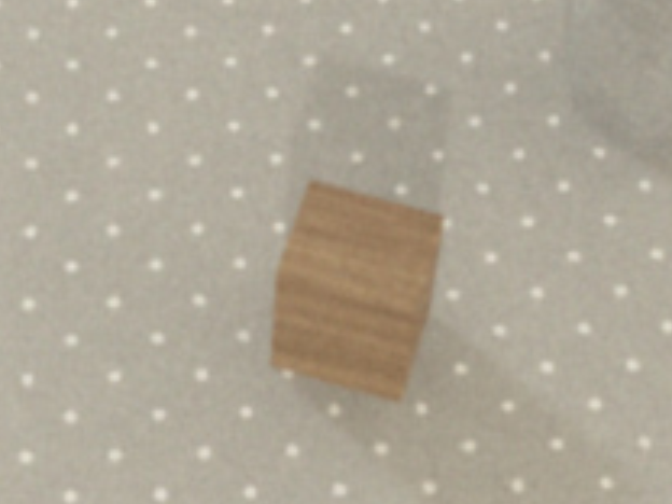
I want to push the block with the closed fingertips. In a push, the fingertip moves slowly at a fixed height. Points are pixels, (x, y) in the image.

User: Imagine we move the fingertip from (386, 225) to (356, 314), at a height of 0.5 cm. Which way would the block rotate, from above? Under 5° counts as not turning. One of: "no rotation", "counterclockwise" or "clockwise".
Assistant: no rotation
